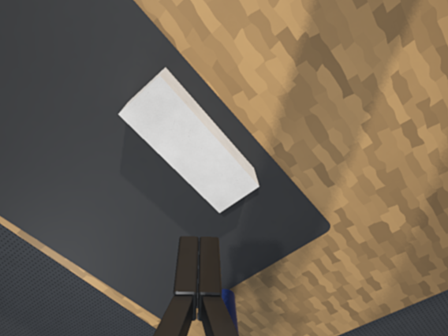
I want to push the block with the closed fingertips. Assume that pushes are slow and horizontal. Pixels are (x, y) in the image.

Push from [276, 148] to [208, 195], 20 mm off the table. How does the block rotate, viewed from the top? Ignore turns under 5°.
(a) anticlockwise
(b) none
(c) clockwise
c
